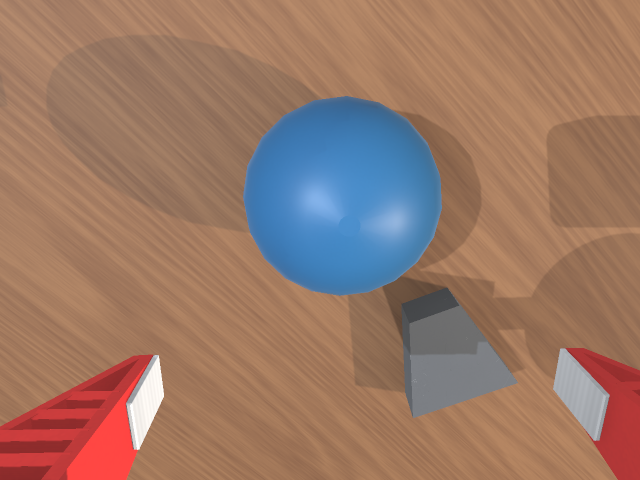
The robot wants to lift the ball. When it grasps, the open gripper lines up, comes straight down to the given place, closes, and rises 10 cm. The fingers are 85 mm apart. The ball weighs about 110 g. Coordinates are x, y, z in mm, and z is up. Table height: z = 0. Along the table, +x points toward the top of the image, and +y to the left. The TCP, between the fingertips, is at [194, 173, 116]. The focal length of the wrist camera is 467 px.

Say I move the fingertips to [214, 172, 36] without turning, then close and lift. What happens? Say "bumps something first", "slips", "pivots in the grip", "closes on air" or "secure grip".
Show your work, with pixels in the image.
Open fingertips: [223, 197] and [456, 194]
Their height above the table: 36 mm
Way in: clear.
The fingers overlap it by 35 mm from their tips.
Width at the pads: 71 mm
Once gripped, the pads press on it head-on.
Weight: about 110 g
Center of mass: [341, 197], 1 mm horizontally from the middle of where it's gripped
The pads can hold that.
Answer: secure grip

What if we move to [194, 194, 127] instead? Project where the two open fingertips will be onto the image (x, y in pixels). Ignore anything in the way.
[33, 409] and [475, 401]

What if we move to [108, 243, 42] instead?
[69, 449] and [271, 445]
